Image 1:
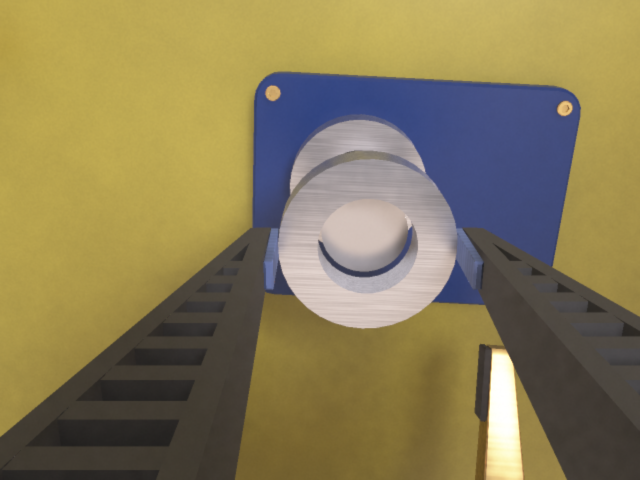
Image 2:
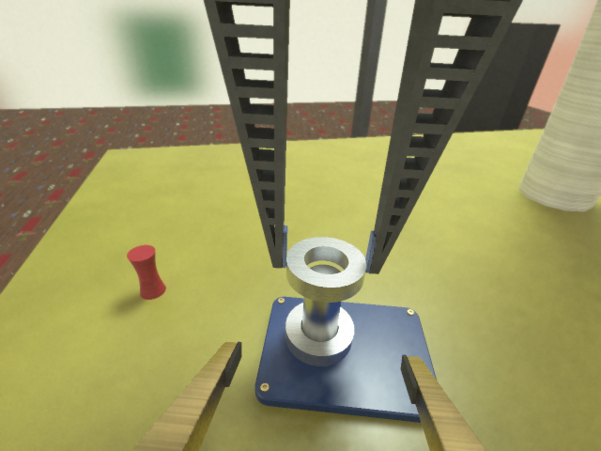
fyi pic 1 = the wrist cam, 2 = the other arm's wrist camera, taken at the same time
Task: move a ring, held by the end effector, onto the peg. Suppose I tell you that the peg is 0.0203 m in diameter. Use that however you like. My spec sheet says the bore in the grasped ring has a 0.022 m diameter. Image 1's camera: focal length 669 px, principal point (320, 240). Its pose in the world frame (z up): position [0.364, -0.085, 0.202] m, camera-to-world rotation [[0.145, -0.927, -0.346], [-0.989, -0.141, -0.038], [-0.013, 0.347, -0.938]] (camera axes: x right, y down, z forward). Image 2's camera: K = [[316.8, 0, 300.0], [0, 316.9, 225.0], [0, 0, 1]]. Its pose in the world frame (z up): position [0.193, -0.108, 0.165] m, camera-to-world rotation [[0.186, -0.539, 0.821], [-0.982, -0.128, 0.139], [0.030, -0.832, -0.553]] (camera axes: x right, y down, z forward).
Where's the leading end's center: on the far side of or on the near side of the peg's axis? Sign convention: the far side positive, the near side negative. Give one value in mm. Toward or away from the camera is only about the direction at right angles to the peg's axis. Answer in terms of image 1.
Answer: -0.2
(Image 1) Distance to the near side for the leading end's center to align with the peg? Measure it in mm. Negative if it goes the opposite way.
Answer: -0.2
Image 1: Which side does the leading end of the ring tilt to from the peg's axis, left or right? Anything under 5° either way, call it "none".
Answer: none
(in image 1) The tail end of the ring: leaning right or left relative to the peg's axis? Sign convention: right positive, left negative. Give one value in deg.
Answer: +1
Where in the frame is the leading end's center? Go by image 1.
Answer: (364, 233)
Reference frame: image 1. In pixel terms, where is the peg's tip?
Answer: (364, 231)
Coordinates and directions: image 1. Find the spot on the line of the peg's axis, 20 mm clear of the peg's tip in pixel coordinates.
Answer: (369, 264)
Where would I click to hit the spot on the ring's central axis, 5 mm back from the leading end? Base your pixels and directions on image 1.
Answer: (366, 240)
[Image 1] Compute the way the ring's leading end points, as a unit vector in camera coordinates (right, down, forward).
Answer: [0.00, -0.32, 0.95]
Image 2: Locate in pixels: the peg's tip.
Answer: (324, 277)
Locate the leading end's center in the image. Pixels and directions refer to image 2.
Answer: (324, 274)
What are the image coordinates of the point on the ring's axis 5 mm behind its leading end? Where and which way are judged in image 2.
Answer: (325, 266)
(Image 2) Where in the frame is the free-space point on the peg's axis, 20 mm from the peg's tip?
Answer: (327, 246)
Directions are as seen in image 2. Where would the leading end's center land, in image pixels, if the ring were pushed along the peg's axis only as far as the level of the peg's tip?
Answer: (324, 277)
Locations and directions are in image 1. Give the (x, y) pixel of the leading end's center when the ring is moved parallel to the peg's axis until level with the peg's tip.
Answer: (364, 230)
